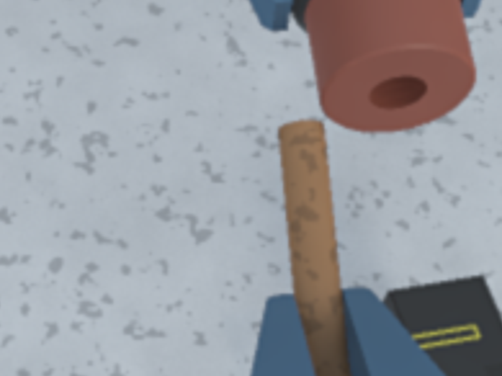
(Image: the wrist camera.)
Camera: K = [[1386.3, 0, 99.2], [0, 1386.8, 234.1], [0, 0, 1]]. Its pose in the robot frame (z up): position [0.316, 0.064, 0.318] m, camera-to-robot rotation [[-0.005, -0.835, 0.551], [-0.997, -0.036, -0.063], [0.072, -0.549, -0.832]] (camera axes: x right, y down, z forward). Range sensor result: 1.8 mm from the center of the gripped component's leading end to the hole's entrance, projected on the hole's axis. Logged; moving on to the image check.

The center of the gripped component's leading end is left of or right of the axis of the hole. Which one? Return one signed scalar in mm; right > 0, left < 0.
-11.4
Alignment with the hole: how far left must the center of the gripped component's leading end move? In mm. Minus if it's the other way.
-11.4
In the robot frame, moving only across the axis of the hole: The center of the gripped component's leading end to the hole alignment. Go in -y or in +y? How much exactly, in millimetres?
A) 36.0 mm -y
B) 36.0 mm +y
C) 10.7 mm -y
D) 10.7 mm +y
C
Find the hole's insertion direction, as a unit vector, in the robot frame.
[0.99, 0.07, 0.09]
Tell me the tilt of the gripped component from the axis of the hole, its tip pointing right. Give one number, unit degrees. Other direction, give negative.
4
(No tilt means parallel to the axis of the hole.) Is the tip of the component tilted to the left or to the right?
The tip is tilted to the right.
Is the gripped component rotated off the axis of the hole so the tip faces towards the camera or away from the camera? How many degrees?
Towards, 13 deg
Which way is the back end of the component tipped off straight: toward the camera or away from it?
The back end is tipped away from the camera.
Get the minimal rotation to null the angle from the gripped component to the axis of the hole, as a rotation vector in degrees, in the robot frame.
[-1, 14, -1]
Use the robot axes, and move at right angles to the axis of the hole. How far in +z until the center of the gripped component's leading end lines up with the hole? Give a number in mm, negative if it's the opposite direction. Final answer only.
4.1
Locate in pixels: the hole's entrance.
(397, 92)
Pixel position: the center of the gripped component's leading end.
(301, 127)
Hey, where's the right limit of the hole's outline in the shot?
(427, 87)
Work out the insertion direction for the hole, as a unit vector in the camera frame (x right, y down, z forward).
[-0.07, -0.88, 0.47]
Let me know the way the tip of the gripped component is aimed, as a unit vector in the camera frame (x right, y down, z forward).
[-0.06, -0.97, 0.25]
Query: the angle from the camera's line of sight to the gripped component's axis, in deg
72 deg
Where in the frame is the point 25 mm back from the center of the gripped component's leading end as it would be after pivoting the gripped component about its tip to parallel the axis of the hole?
(332, 324)
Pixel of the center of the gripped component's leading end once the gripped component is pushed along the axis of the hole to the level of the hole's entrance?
(298, 114)
